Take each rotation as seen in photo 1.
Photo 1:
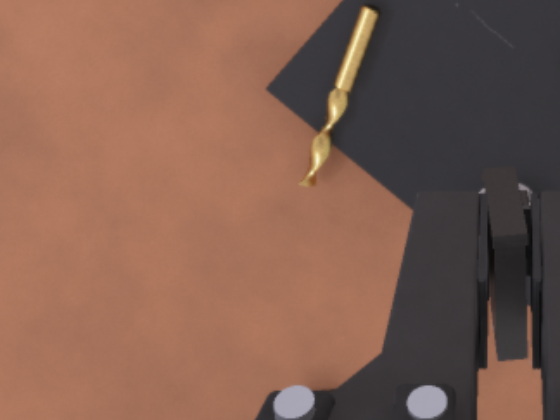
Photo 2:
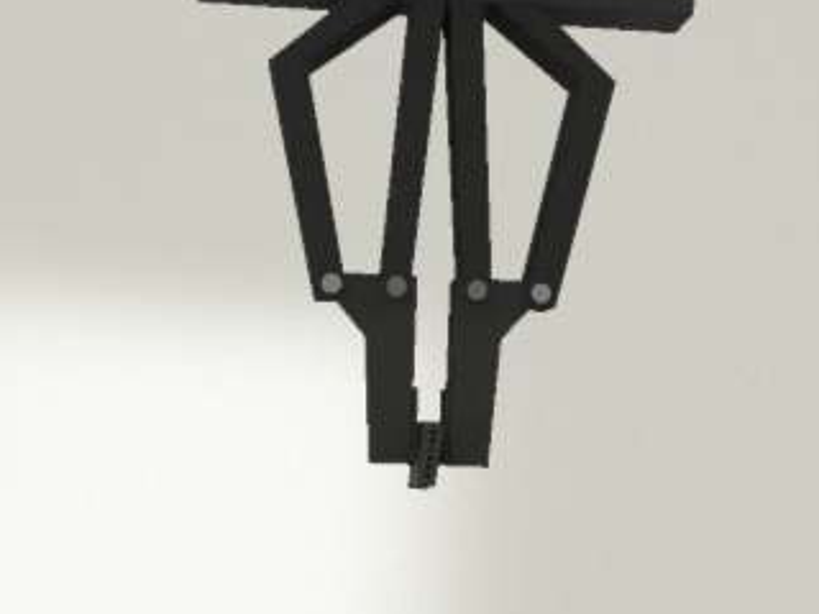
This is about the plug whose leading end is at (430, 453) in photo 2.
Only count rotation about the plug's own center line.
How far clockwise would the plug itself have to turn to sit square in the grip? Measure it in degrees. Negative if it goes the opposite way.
+5.9

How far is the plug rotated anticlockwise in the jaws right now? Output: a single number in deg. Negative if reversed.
+5.9
